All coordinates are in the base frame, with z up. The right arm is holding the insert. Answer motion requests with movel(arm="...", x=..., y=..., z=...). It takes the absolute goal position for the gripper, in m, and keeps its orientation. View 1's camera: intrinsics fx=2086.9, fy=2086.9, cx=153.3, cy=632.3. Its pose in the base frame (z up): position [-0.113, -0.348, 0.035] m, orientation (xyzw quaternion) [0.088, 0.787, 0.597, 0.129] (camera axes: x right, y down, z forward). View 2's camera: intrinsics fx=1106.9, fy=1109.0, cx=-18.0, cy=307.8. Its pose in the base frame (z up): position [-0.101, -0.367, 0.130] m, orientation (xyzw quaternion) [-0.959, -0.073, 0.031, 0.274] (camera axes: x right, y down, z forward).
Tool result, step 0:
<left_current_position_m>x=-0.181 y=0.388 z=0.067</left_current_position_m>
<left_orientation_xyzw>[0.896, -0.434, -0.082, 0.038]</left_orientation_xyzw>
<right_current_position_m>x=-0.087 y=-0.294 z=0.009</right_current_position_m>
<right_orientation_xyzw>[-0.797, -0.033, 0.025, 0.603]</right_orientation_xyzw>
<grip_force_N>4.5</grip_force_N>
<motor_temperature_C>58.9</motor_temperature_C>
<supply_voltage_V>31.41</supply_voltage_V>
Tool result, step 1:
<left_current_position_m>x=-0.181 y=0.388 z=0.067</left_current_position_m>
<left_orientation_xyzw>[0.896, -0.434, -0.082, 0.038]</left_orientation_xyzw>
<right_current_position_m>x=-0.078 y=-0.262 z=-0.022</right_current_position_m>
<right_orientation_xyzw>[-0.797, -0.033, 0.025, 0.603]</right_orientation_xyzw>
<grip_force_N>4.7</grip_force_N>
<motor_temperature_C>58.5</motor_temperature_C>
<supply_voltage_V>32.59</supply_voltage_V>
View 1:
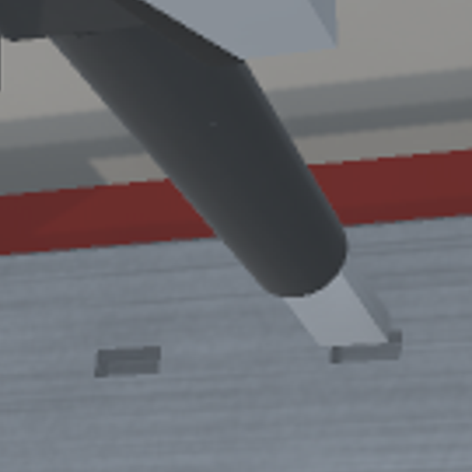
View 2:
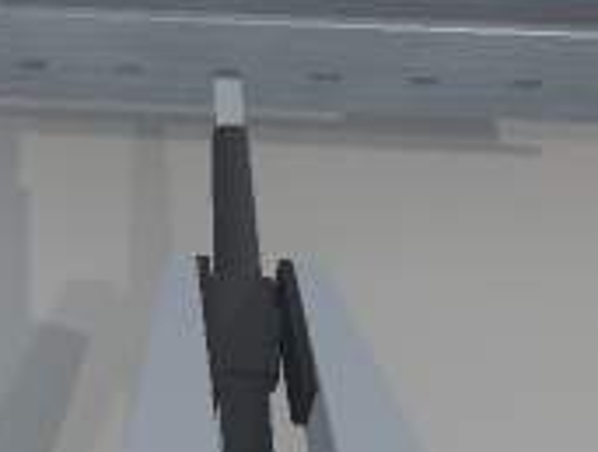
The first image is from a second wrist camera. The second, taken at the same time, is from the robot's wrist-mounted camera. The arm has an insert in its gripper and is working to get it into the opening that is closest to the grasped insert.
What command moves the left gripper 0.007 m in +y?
movel(arm="left", x=-0.181, y=0.395, z=0.067)
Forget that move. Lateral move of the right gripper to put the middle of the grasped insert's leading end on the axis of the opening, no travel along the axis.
movel(arm="right", x=-0.078, y=-0.262, z=-0.022)
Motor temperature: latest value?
58.5 C
